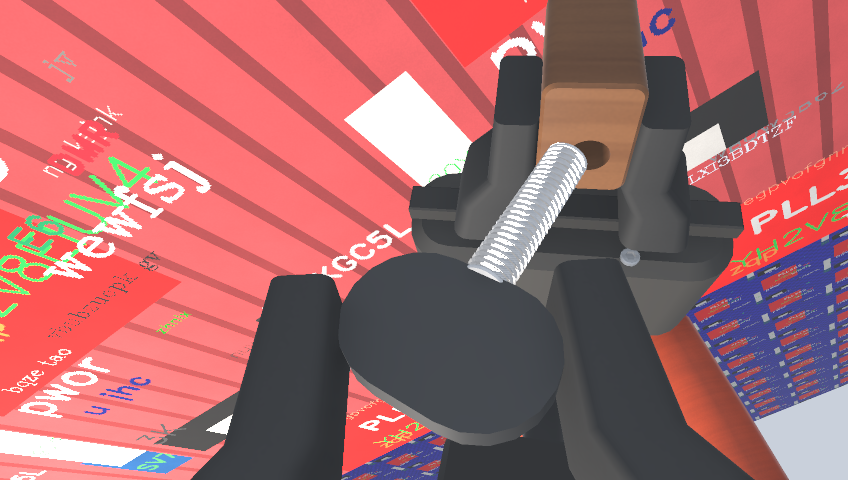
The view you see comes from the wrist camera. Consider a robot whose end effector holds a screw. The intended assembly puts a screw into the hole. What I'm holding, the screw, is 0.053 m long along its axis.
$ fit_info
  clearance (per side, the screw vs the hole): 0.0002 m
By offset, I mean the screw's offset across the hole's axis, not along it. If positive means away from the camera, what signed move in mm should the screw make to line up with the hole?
+10.2 mm
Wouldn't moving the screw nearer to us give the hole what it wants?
No
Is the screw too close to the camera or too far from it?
Too close
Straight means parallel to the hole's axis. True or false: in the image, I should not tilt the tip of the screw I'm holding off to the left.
False
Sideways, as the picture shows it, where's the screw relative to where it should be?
Too far left
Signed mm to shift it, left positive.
-4.0 mm
